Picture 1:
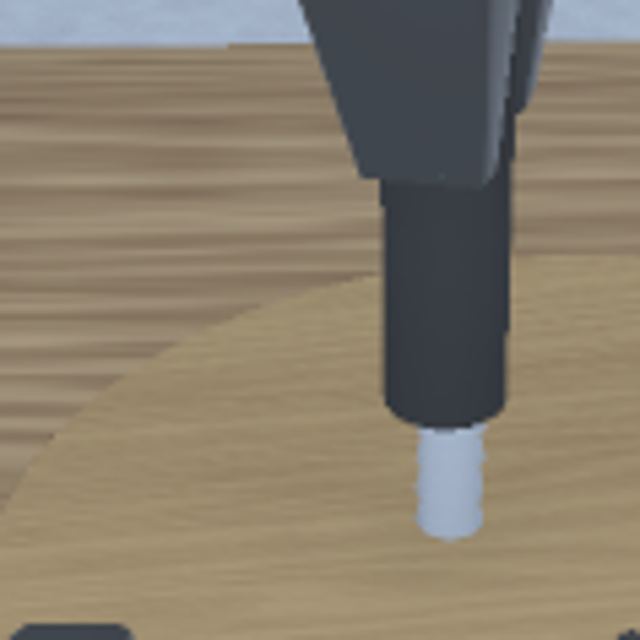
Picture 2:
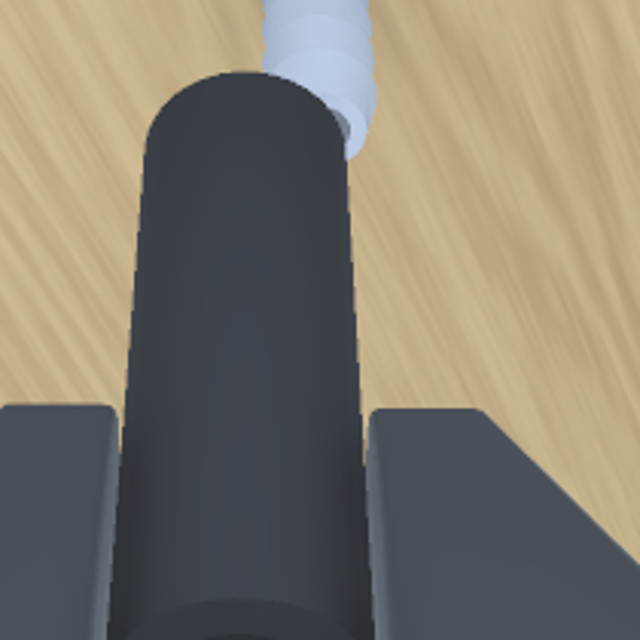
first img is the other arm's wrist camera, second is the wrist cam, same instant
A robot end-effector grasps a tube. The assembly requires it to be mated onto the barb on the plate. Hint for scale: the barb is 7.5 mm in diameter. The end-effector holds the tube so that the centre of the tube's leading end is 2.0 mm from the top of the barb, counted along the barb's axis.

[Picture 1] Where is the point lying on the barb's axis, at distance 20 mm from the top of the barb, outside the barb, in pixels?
(453, 221)
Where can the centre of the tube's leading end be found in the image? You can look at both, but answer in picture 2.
(245, 153)
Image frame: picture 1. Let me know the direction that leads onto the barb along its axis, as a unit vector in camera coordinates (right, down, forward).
[0.01, 0.82, 0.57]
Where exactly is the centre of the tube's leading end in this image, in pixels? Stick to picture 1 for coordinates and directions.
(444, 399)
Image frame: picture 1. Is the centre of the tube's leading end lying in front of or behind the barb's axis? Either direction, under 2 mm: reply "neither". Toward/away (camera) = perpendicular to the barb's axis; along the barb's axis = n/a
in front
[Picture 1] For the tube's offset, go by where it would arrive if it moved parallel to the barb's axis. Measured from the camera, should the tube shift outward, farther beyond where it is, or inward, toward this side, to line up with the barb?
Outward
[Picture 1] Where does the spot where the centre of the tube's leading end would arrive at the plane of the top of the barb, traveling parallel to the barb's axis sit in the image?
(444, 416)
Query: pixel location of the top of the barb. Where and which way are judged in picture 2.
(321, 131)
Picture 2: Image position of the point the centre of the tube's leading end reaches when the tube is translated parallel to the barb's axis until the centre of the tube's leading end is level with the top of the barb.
(245, 135)
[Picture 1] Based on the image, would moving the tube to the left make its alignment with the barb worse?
Yes
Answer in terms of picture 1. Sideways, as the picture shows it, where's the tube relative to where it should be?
Too far left
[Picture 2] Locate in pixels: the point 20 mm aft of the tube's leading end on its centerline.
(243, 363)
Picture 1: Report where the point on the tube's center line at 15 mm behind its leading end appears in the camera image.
(446, 269)
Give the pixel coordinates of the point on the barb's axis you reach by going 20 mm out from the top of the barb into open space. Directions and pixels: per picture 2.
(329, 335)
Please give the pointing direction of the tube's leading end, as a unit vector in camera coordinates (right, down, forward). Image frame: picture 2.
[0.01, -0.64, 0.77]
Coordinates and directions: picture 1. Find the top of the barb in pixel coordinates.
(451, 393)
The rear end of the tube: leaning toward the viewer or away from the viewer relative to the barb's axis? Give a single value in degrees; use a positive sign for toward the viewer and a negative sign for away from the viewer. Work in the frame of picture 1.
0
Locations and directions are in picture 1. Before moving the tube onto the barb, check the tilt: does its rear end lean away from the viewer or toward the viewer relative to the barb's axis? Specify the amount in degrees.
0°
